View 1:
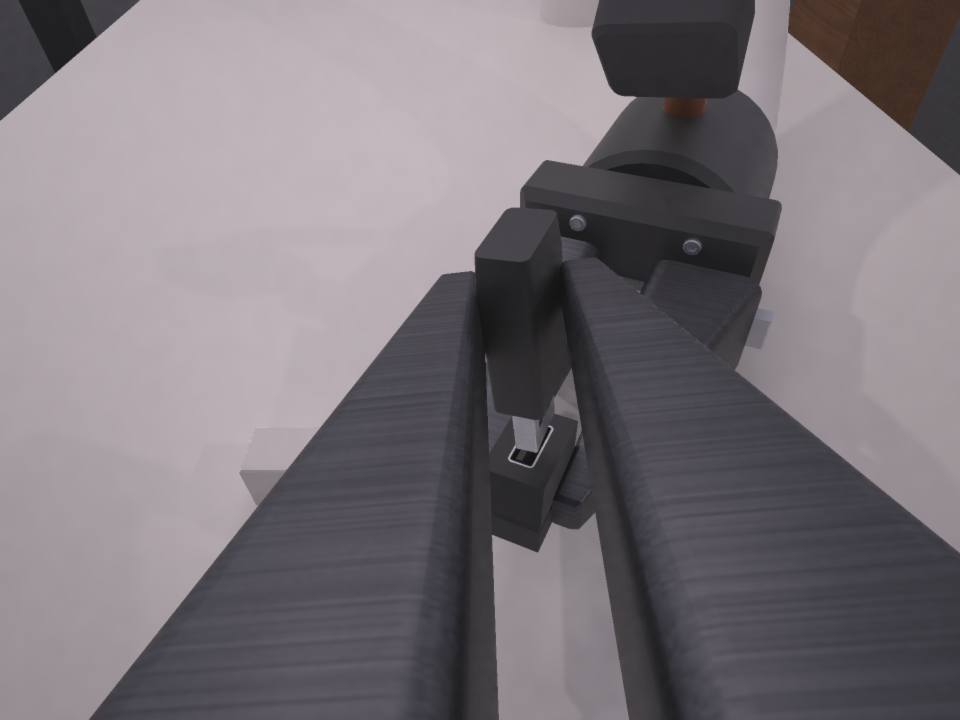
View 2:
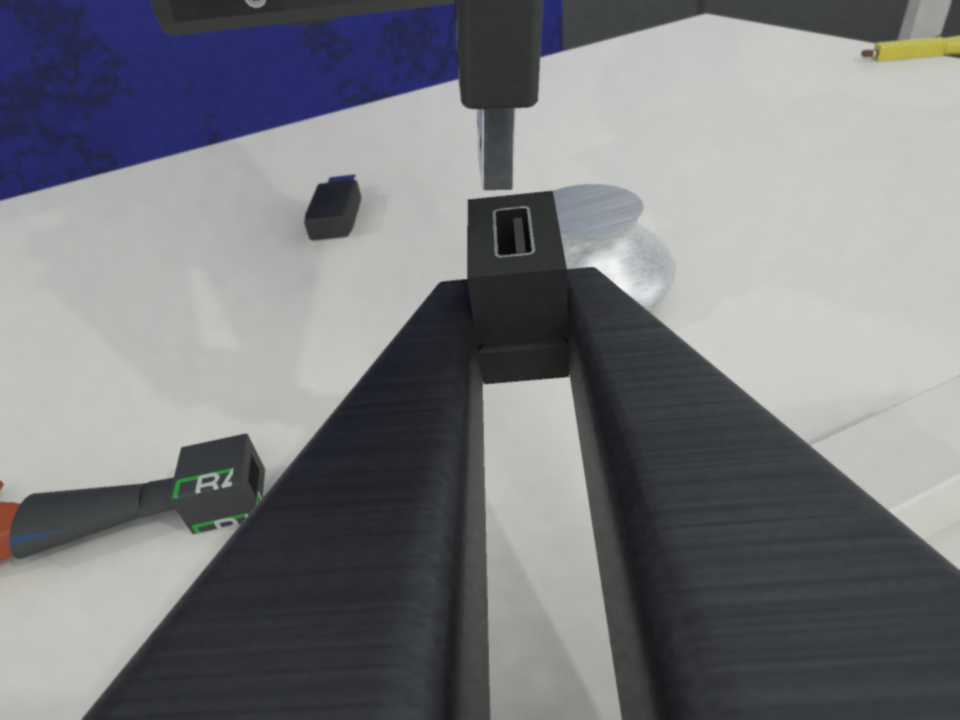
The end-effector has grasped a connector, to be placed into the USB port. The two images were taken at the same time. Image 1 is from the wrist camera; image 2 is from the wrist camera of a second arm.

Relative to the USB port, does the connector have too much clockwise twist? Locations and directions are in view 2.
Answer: No.
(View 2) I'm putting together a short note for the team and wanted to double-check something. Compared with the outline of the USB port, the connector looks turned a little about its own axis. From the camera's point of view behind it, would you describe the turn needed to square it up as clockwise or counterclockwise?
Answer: Clockwise
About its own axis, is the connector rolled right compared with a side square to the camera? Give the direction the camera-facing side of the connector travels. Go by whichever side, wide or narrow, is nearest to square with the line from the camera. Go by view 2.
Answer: yes
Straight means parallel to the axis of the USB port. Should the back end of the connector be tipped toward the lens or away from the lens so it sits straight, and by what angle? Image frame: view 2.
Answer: Toward the lens, 4°
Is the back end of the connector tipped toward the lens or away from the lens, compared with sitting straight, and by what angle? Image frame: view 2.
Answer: Away from the lens, 4°
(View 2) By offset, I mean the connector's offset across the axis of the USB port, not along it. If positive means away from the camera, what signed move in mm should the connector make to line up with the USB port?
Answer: -3.3 mm
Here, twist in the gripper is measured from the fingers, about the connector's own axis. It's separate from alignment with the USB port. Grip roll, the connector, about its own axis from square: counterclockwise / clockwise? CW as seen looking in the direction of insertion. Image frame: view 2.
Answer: clockwise
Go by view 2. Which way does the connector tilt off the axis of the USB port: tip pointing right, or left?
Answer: left
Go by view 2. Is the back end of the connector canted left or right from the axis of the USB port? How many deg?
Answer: right, 6°
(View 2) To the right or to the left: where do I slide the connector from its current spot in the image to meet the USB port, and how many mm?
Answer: To the right, 1.9 mm
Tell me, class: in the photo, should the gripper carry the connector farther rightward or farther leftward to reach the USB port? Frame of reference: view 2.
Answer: It should carry it farther rightward.
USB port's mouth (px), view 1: (531, 443)
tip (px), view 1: (536, 429)
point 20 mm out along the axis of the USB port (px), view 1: (536, 373)
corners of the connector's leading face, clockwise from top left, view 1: (534, 407), (555, 411), (537, 453), (515, 448)
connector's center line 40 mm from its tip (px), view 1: (519, 261)
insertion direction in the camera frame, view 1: [0.00, 0.76, 0.65]
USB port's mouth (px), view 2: (513, 230)
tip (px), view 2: (494, 172)
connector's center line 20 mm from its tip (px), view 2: (495, 21)
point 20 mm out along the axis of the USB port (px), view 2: (501, 99)
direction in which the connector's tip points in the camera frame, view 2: [0.01, 0.75, 0.66]
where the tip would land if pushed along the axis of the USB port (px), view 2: (499, 220)
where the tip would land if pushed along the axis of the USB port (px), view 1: (534, 456)
